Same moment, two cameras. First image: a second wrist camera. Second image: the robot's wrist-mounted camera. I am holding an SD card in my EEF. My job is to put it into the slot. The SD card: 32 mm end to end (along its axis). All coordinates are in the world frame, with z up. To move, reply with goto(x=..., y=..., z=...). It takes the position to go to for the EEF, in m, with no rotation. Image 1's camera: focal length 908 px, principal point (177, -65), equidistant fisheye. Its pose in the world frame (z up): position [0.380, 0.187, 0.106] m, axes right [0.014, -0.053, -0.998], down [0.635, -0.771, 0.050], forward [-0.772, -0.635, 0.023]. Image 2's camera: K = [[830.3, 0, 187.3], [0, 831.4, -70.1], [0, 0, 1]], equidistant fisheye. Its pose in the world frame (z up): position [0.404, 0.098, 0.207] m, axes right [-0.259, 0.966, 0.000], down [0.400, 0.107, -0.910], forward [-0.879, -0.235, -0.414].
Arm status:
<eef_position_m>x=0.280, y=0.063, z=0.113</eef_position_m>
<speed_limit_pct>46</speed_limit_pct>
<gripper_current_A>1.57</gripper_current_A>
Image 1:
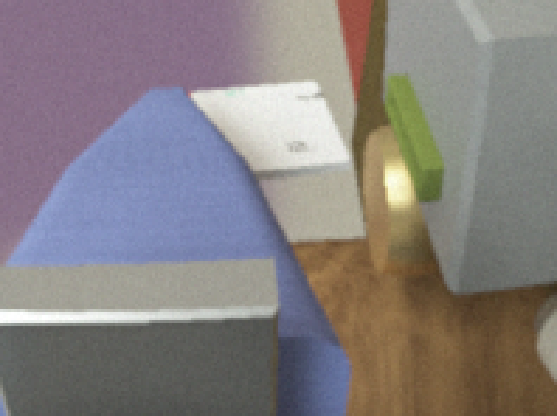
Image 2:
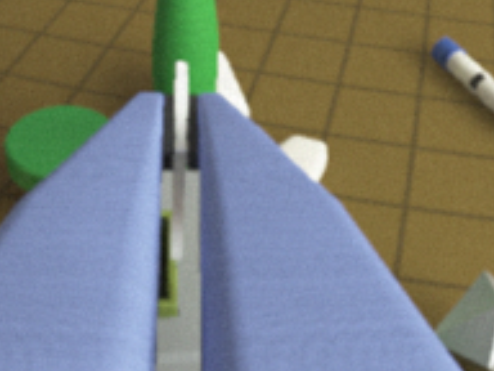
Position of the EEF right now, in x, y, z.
x=0.280, y=0.063, z=0.113

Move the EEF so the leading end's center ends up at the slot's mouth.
goto(x=0.281, y=0.059, z=0.100)

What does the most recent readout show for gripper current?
1.57 A

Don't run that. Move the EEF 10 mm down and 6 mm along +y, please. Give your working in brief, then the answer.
Now at x=0.280, y=0.063, z=0.113
Move by x=0.000, y=0.006, z=-0.010
x: 0.280 + 0.000 = 0.280
y: 0.063 + 0.006 = 0.069
z: 0.113 - 0.010 = 0.103
So: goto(x=0.280, y=0.069, z=0.103)
